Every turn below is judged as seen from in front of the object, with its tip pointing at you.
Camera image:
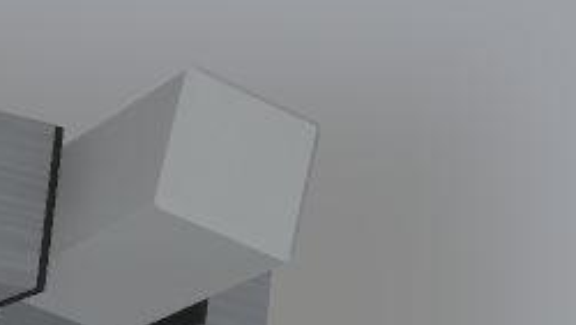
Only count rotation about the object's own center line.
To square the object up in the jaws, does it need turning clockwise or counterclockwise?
Counterclockwise

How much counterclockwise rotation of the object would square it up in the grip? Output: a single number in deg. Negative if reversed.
10
